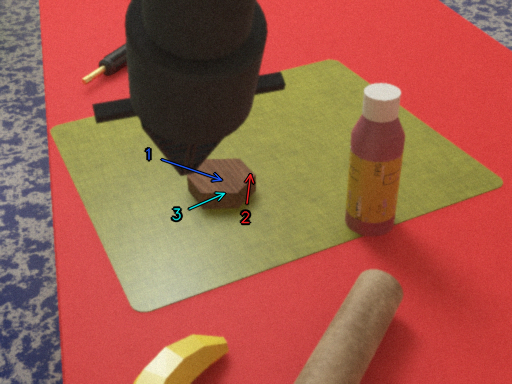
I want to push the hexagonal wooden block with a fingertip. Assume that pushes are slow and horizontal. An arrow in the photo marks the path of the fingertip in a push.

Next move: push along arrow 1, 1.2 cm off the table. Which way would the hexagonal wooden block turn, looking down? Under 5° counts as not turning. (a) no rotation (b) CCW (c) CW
a
